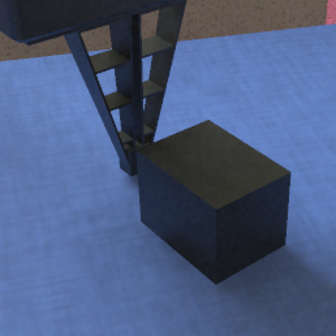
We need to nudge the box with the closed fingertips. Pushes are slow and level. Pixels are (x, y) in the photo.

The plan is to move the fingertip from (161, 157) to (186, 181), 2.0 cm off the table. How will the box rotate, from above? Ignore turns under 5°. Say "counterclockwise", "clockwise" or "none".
none
